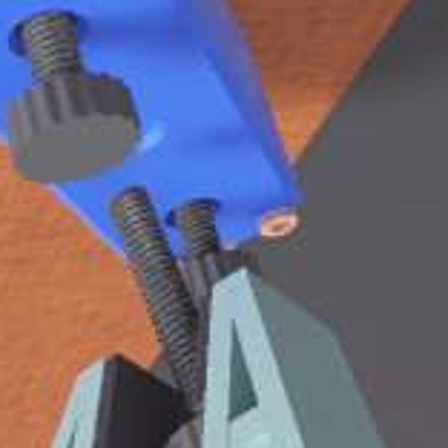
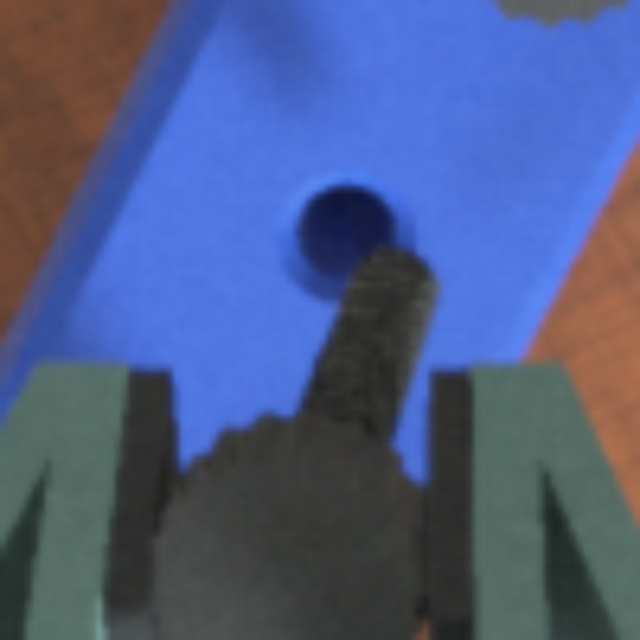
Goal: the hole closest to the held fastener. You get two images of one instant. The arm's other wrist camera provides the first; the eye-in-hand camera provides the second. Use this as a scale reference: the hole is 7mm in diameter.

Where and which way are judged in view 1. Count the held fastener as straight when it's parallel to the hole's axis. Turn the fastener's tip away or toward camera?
toward

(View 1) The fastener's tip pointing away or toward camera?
away

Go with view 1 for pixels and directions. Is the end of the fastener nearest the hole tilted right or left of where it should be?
left

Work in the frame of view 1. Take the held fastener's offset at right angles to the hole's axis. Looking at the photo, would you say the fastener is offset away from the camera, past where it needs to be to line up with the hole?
Yes

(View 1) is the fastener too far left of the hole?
yes

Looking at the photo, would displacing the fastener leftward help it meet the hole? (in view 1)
No
